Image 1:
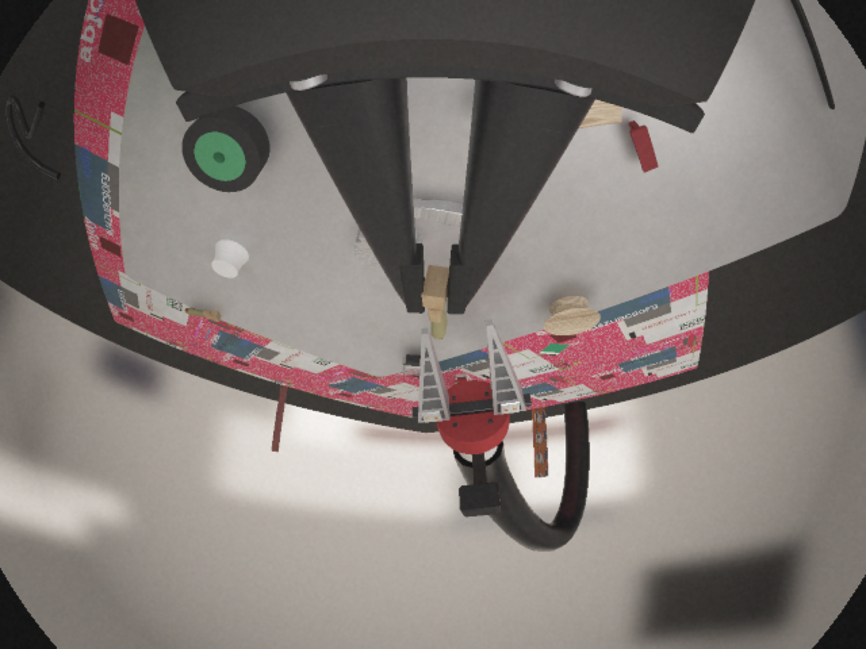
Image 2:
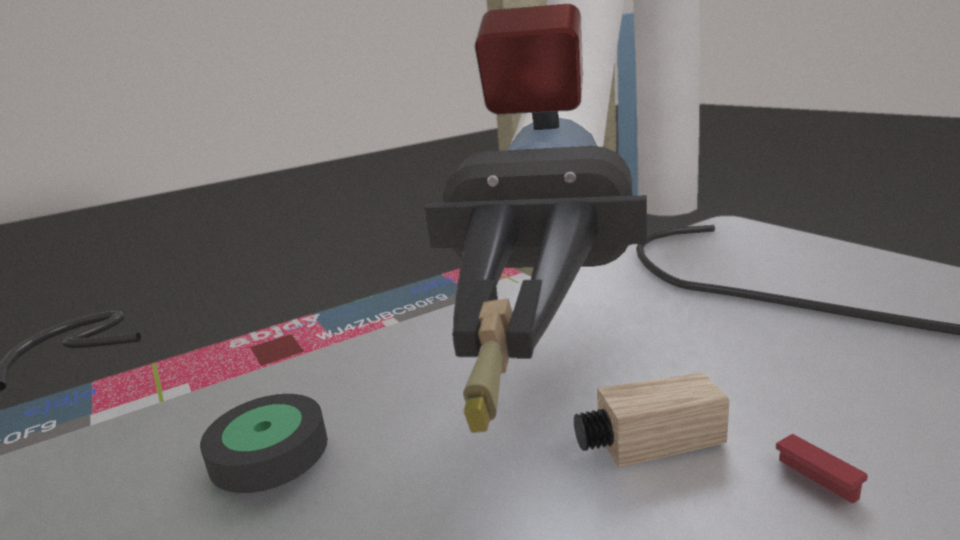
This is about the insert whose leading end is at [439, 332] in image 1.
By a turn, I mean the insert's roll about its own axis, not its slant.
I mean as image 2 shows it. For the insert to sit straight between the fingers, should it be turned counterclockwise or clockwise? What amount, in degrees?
9° clockwise

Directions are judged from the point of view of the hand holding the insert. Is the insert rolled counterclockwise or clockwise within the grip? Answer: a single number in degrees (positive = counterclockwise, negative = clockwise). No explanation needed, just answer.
-9

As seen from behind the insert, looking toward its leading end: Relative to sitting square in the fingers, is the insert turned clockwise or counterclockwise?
Clockwise

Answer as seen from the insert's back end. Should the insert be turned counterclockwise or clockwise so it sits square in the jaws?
Counterclockwise
